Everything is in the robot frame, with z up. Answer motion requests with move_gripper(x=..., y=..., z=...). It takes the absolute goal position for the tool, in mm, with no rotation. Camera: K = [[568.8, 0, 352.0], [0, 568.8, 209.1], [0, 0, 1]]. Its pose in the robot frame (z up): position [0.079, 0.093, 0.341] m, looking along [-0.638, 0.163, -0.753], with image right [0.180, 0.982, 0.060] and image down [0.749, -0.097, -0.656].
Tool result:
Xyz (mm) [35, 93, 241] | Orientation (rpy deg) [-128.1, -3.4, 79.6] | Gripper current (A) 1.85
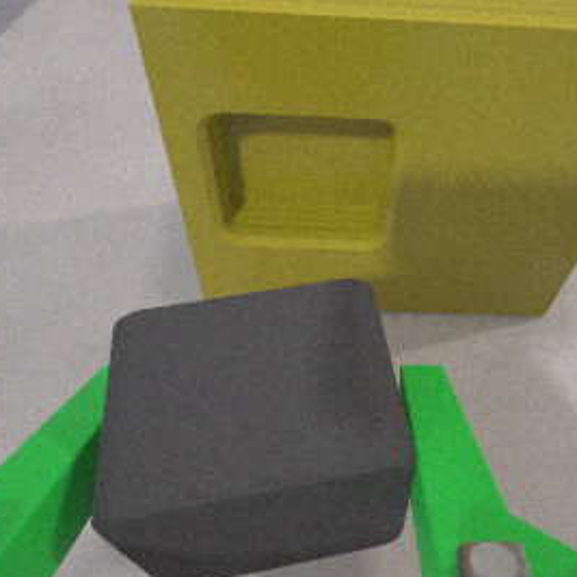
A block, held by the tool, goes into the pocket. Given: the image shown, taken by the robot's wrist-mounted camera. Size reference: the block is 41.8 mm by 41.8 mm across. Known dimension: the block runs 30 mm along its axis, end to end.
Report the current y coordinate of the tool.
93 mm

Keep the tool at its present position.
move_gripper(x=35, y=93, z=241)
